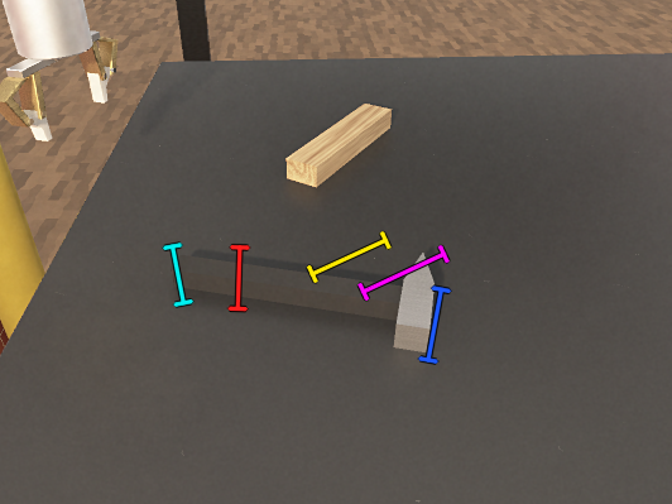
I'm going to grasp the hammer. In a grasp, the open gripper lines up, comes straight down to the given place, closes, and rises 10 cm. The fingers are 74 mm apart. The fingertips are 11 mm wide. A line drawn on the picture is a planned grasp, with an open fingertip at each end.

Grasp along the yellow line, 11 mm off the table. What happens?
A finger hits the hammer on the way in.
